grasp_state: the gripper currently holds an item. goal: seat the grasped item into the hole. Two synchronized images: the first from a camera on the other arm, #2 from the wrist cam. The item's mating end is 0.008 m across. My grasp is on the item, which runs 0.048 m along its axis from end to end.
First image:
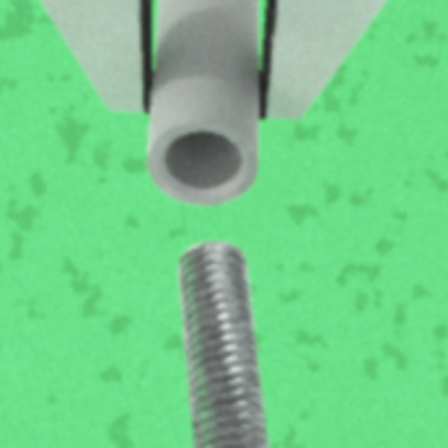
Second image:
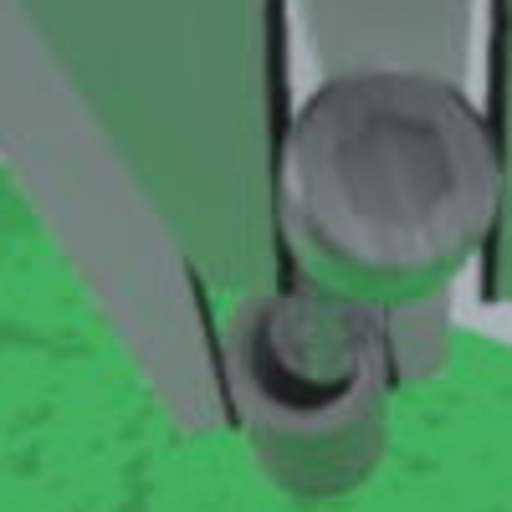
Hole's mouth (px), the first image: (203, 165)
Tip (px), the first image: (211, 261)
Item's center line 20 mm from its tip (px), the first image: (227, 412)
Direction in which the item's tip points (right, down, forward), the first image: [-0.10, -0.85, 0.52]
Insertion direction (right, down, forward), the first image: [0.00, -0.82, 0.57]
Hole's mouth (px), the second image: (304, 353)
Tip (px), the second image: (321, 330)
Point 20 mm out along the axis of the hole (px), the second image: (295, 295)
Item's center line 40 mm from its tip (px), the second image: (379, 203)
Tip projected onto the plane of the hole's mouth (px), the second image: (325, 367)
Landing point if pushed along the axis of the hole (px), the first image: (214, 175)

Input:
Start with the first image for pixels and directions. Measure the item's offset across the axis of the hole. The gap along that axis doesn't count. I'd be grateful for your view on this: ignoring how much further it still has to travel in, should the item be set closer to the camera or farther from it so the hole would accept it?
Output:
closer

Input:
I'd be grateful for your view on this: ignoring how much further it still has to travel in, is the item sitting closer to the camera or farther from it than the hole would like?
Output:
farther

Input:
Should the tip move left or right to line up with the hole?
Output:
Left

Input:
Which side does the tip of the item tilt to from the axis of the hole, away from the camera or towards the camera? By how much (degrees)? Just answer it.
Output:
Towards, 3°

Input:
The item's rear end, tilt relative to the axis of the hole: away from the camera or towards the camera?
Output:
Away

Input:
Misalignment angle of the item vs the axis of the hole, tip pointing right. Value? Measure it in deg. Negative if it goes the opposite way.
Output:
-6
